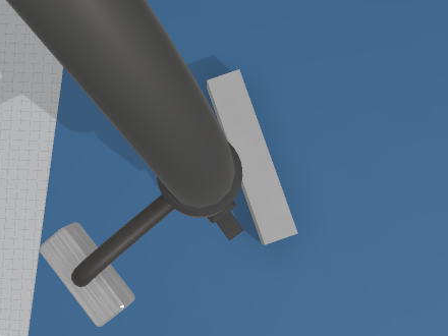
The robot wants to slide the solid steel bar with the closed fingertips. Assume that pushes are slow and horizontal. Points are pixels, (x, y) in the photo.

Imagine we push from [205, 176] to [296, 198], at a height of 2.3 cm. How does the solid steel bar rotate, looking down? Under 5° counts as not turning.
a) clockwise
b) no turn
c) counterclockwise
c
